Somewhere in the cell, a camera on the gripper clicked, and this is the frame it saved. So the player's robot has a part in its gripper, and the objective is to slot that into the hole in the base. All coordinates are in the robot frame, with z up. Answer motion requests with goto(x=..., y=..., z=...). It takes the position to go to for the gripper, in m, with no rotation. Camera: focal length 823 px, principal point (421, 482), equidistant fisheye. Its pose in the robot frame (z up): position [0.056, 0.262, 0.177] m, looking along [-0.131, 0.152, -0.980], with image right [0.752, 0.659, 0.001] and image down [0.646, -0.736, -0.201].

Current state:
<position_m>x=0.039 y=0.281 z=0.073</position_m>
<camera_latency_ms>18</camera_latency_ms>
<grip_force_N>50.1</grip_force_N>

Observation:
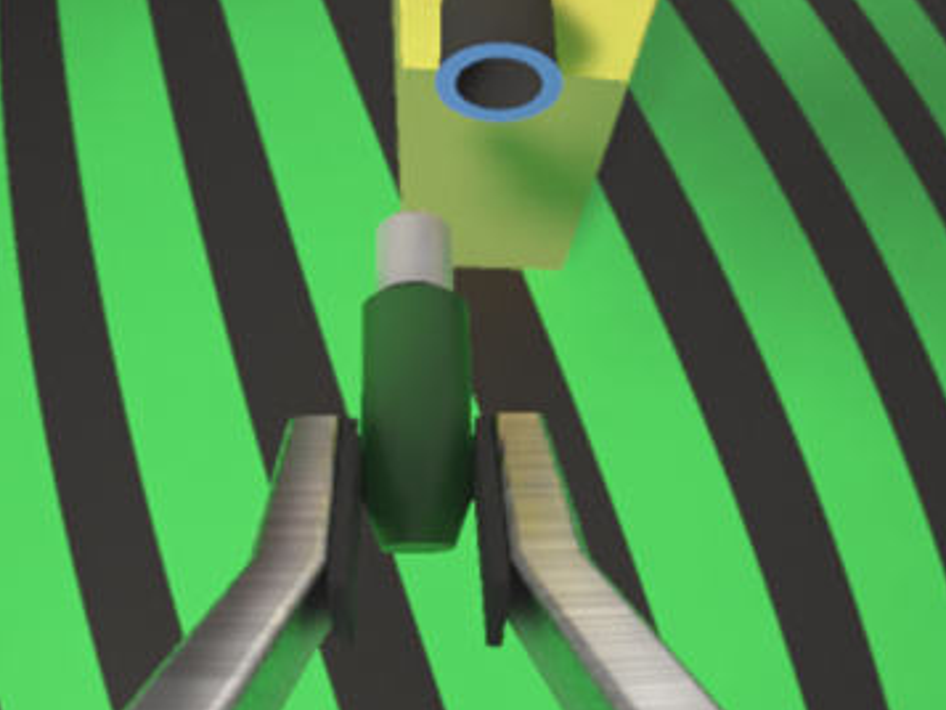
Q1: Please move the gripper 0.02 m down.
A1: goto(x=0.039, y=0.281, z=0.053)
